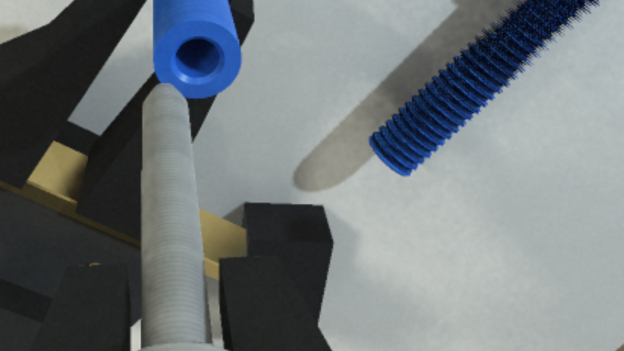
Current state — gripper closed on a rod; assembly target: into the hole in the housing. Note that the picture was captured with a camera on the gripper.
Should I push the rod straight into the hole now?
Not yet. Move the rod 5.5 mm right and 2.6 mm toward the camera. Then guide it straight in.

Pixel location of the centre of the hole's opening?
(197, 60)

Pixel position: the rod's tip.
(164, 93)

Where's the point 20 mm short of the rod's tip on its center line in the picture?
(168, 178)

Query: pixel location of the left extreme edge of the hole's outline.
(175, 62)

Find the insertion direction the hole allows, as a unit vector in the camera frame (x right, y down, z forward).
[-0.04, -0.48, 0.87]

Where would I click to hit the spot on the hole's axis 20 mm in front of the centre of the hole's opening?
(207, 132)

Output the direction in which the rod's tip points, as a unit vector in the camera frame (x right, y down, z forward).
[-0.04, -0.50, 0.86]

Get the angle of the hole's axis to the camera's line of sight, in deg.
28

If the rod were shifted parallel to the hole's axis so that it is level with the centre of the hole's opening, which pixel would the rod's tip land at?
(163, 77)

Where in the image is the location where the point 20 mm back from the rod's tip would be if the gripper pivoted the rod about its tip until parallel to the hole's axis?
(167, 175)
